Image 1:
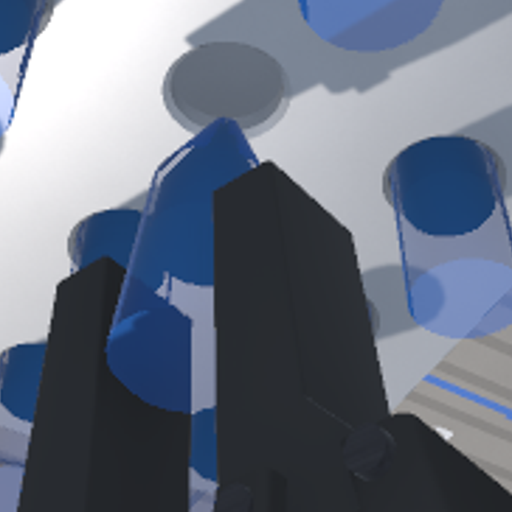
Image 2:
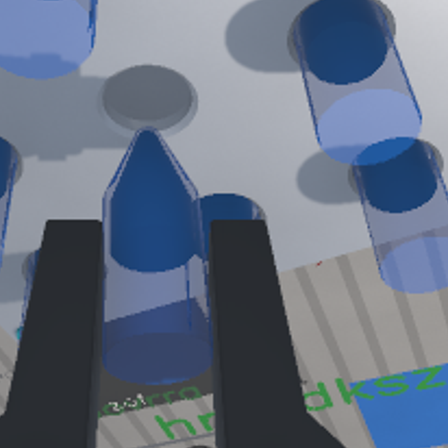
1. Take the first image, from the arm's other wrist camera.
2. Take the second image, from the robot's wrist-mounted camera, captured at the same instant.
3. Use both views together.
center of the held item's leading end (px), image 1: [225, 128]
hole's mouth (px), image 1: [226, 93]
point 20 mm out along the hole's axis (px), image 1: [223, 177]
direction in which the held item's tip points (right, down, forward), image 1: [0.14, -0.50, 0.86]
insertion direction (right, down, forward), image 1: [0.04, -0.56, 0.83]
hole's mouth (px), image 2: [147, 103]
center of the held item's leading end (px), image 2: [147, 133]
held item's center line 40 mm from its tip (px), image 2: [156, 317]
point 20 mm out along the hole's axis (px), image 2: [148, 174]
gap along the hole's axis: 9 mm
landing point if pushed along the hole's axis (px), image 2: [147, 104]
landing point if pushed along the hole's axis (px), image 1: [226, 93]
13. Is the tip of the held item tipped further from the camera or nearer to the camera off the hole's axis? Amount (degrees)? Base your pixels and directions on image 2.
nearer, 6°
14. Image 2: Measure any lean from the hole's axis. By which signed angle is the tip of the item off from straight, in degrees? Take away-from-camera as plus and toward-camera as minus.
-6°
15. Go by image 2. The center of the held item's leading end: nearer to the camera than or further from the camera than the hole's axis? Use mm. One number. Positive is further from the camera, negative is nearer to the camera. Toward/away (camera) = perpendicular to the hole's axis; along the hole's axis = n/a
0
